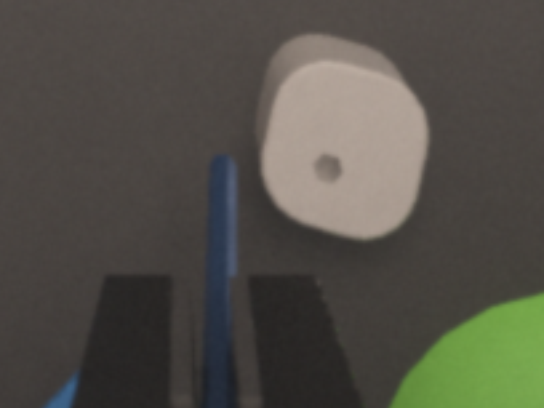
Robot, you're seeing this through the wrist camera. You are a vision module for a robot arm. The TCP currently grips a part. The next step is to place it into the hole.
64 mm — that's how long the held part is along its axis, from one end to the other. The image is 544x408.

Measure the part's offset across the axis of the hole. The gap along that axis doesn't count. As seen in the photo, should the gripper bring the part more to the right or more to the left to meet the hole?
It should bring it more to the right.
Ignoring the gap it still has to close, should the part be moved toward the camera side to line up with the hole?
No
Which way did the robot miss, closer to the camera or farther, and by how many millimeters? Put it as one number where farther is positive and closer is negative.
-5 mm
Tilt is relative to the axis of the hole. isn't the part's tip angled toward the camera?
yes
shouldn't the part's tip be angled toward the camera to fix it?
no
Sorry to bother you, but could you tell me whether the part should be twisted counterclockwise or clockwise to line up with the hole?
Clockwise
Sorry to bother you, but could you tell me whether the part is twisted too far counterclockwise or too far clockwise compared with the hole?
Counterclockwise
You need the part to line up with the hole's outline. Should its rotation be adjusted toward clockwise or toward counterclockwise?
It should be adjusted toward clockwise.
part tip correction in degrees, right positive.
-5
